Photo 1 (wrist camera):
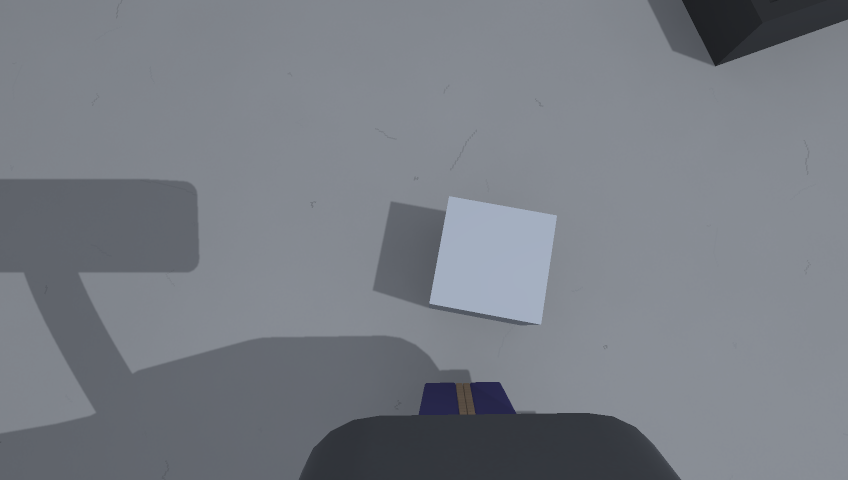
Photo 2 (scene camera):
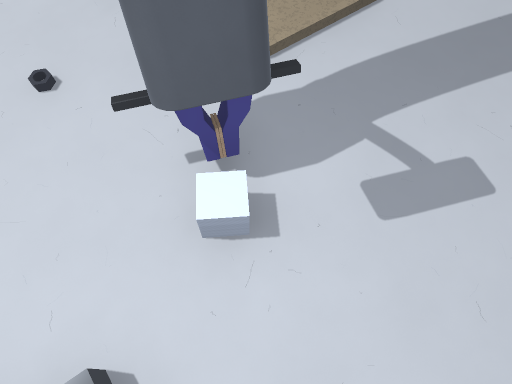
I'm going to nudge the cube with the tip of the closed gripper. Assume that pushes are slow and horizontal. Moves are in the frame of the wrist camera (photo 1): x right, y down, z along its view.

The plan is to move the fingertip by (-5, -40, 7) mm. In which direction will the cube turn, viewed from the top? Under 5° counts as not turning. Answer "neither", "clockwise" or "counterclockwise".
clockwise

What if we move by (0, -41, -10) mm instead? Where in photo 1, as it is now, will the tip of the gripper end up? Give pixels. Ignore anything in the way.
(465, 281)
